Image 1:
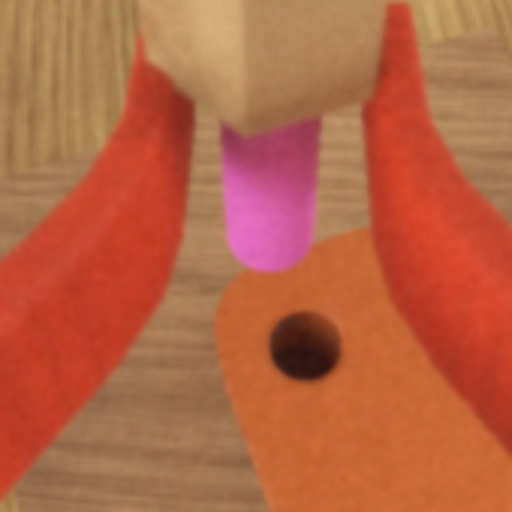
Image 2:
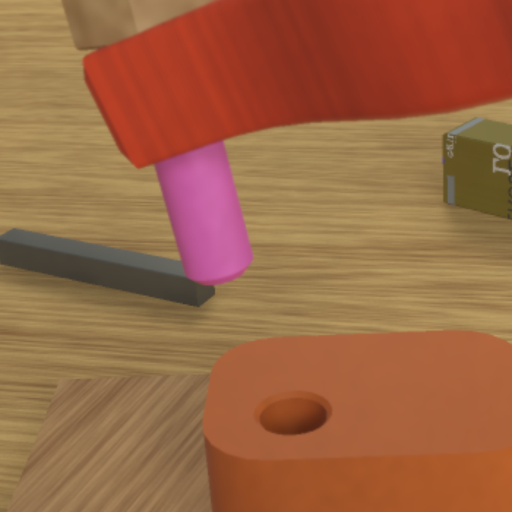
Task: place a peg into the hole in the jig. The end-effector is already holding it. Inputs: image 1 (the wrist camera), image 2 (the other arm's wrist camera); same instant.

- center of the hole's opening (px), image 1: [305, 344]
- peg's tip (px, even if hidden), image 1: [270, 239]
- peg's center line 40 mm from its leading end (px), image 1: [270, 28]
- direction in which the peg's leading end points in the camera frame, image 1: [-0.02, 0.65, 0.76]
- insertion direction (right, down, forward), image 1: [-0.03, 0.51, 0.86]
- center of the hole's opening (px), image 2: [293, 412]
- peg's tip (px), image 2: [221, 274]
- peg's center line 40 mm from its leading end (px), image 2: [152, 18]
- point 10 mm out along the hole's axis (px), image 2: [289, 359]
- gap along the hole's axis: 27.0 mm
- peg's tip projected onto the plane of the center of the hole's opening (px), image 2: [235, 423]
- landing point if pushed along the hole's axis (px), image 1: [268, 295]
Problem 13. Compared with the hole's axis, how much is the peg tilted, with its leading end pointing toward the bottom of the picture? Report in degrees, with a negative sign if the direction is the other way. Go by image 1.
10
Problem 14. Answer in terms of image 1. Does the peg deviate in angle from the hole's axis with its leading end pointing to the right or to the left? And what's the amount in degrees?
right, 1°
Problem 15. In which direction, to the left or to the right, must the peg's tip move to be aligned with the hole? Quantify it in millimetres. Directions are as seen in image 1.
right, 5.6 mm
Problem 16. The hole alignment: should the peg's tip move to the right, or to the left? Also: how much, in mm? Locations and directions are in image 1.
right, 5.6 mm
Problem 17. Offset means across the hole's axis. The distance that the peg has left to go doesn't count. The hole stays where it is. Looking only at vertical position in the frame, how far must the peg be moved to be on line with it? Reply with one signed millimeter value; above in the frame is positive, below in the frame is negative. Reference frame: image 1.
-7.7 mm
